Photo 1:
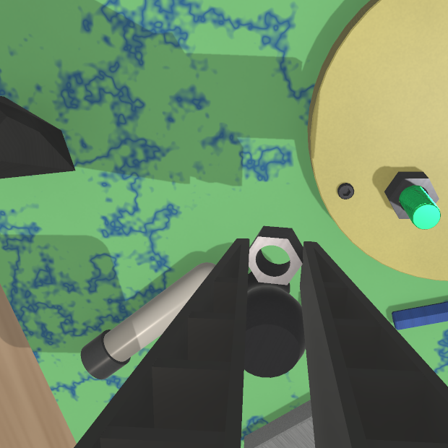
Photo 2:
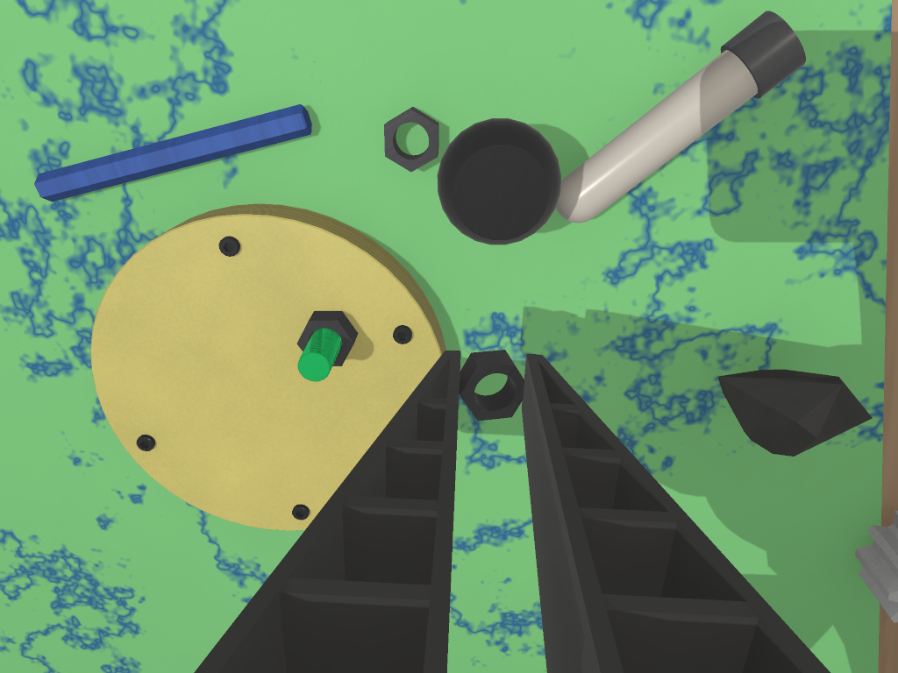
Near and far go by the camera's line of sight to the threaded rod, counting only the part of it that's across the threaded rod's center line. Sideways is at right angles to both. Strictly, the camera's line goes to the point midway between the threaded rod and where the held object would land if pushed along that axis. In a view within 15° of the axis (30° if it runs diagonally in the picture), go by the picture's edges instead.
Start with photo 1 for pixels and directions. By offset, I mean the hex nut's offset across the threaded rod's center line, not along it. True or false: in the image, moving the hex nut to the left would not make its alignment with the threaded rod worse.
False

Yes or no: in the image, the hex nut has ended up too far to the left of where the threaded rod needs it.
Yes

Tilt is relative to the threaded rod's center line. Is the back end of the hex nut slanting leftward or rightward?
It slants leftward.
